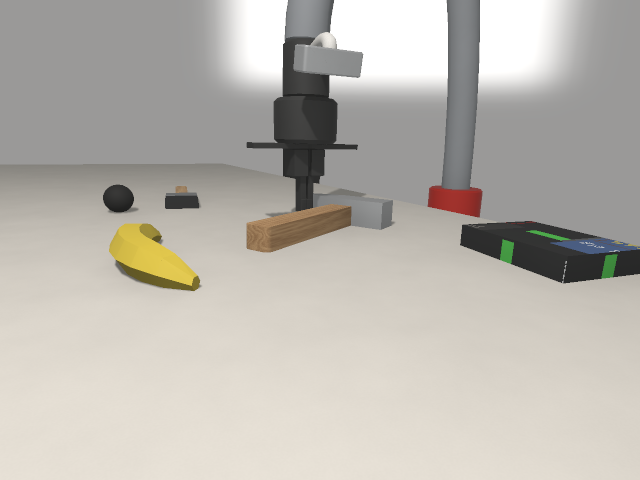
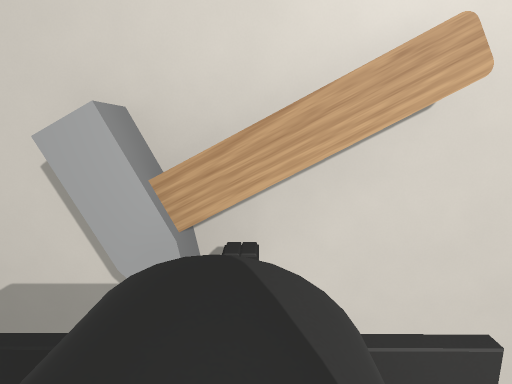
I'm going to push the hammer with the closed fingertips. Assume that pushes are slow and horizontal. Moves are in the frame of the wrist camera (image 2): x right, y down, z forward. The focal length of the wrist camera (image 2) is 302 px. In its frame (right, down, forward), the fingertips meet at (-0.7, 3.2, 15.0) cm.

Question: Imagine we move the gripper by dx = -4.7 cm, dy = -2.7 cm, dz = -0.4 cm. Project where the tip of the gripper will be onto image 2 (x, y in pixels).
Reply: (145, 203)

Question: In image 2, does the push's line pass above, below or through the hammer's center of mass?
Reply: Through it

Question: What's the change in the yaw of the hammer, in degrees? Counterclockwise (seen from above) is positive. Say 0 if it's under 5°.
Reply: 0

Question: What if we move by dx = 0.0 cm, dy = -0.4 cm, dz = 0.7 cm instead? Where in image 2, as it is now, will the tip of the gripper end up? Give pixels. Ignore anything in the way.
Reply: (242, 245)

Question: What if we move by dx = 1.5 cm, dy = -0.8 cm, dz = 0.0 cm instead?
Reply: (272, 240)

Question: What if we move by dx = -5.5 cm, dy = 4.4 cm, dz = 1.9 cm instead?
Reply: (145, 327)

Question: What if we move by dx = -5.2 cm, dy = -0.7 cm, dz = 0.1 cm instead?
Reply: (138, 241)

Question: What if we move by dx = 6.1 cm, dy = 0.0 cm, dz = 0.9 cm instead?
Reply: (358, 252)
